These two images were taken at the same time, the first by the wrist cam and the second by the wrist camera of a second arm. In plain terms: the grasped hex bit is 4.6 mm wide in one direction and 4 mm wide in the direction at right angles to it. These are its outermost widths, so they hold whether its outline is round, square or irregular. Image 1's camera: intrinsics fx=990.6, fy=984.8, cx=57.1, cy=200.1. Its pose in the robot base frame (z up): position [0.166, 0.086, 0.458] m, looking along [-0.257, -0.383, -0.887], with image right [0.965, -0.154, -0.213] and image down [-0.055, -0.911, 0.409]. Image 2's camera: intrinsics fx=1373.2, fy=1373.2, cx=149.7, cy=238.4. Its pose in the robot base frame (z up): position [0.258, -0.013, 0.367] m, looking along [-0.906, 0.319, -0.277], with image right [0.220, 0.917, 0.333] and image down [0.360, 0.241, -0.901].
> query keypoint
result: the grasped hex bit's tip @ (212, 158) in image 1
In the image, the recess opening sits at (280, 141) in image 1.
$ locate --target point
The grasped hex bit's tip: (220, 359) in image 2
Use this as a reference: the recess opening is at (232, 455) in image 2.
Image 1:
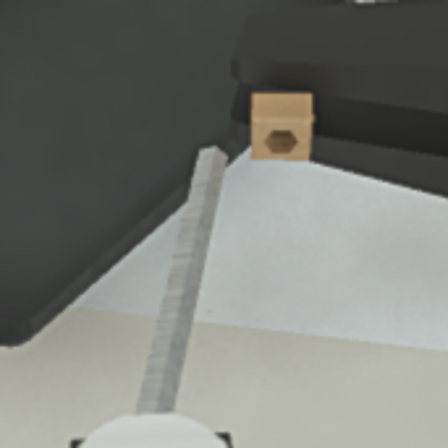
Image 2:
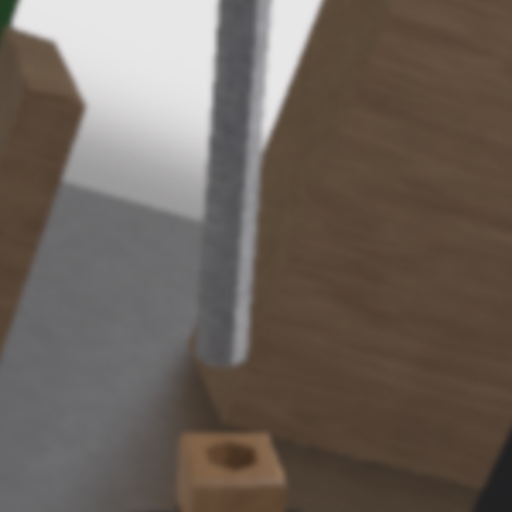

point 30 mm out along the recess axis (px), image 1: (282, 292)
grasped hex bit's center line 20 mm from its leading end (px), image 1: (190, 252)
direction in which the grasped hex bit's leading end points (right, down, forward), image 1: [0.25, -0.64, 0.72]
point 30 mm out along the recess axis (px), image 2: (258, 113)
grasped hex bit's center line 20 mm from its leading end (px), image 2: (235, 141)
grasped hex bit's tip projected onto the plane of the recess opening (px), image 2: (217, 402)
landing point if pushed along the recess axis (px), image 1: (213, 139)

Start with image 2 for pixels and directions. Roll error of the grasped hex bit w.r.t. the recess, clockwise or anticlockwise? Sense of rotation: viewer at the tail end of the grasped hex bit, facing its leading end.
anticlockwise

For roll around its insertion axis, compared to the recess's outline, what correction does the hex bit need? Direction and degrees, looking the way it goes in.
Clockwise 17.9°

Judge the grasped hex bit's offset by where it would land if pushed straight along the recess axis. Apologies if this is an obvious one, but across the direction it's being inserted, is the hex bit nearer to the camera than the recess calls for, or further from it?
further

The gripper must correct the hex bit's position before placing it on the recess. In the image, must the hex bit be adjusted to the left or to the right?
To the right

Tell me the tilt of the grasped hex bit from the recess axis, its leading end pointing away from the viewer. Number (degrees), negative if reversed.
-5.6

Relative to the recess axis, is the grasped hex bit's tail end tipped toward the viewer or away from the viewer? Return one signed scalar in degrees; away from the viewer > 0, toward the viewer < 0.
+5.6
